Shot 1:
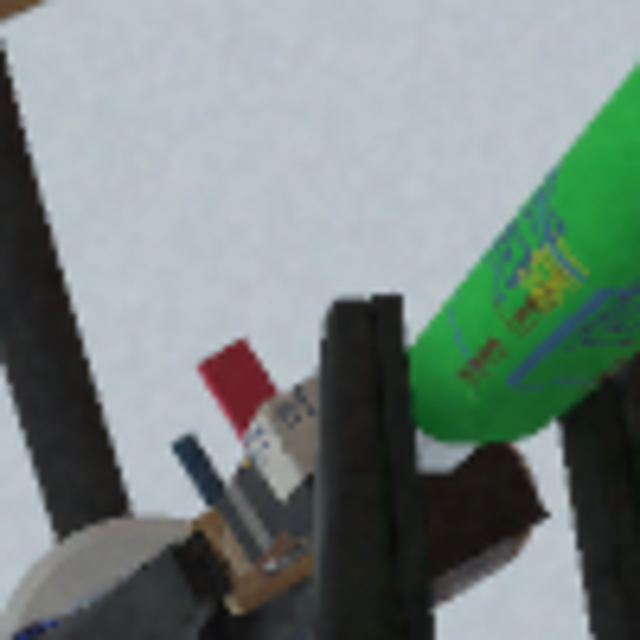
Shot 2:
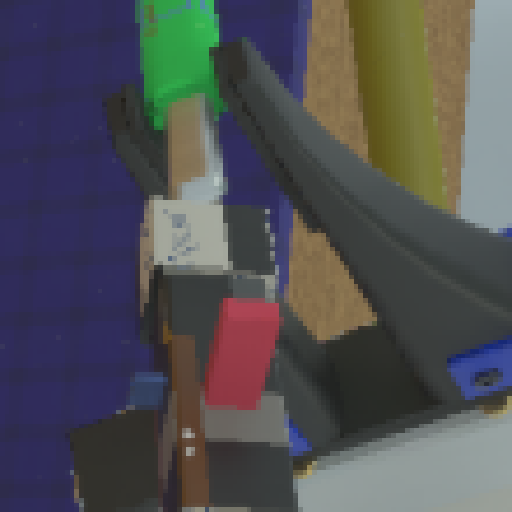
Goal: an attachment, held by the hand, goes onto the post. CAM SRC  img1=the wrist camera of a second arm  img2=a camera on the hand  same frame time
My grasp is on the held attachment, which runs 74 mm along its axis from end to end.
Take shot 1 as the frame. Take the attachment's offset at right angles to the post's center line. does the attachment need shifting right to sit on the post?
yes

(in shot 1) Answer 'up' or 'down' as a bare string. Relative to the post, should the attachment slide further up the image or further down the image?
down

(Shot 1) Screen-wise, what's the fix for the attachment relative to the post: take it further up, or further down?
Take it further down on the screen.

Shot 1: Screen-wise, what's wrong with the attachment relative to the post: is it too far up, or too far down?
It's too far up on the screen.
